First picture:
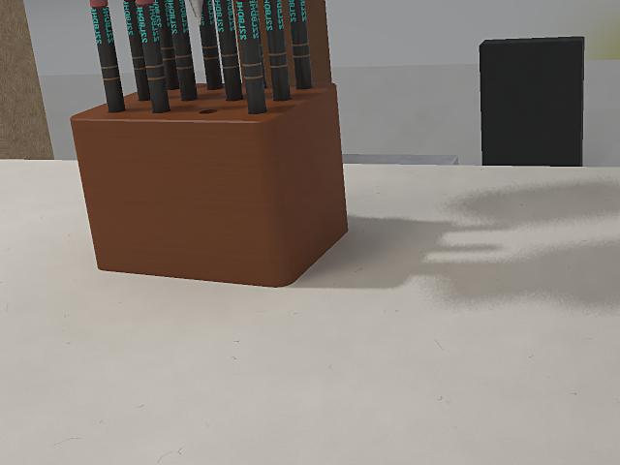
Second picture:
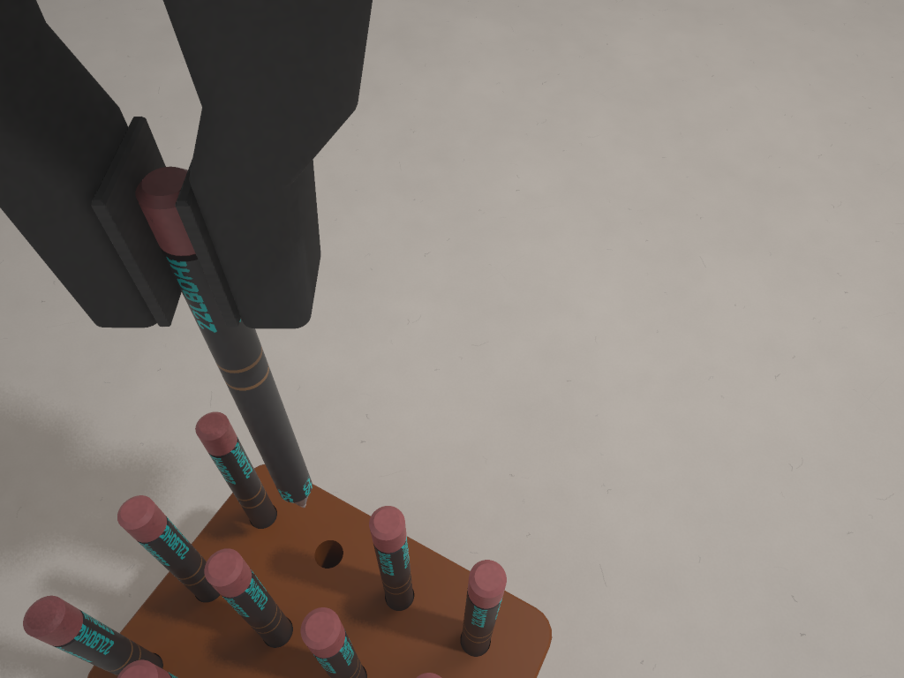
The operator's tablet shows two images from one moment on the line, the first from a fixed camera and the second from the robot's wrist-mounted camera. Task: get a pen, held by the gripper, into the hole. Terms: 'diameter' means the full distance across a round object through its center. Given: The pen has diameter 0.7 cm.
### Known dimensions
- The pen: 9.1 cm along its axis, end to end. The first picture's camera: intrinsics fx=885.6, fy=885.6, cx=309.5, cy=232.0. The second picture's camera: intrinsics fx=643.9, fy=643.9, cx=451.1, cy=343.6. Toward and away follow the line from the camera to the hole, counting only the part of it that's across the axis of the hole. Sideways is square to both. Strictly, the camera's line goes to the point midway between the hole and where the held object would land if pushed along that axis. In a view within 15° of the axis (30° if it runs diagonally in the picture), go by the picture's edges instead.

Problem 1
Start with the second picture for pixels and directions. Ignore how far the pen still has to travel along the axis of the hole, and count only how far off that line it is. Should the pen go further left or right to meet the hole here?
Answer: right
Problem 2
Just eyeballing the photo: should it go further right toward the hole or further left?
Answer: It should go further right.
